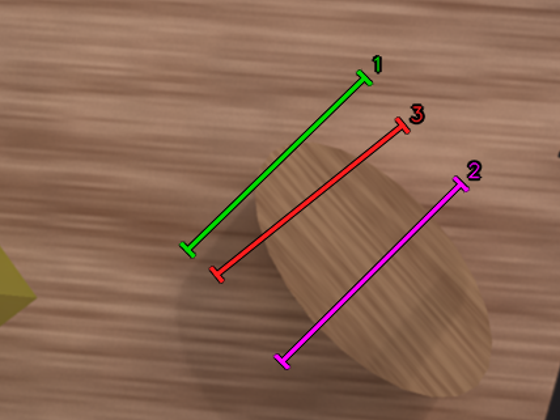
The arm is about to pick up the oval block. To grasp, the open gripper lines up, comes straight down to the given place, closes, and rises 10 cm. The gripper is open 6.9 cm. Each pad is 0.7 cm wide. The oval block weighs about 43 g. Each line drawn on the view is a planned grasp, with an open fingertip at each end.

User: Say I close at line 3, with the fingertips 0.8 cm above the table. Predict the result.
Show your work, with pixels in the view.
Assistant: Open fingertips: (216, 274) and (402, 125)
Way in: clear.
The fingers overlap it by 2.0 cm from their tips.
Width at the pads: 3.2 cm
Once gripped, the pads press on it about 20° from head-on.
Weight: about 43 g
Center of mass: (366, 268), 2.5 cm horizontally from the middle of where it's gripped
The pads can hold that.
Answer: It's held firmly, and lifts cleanly.
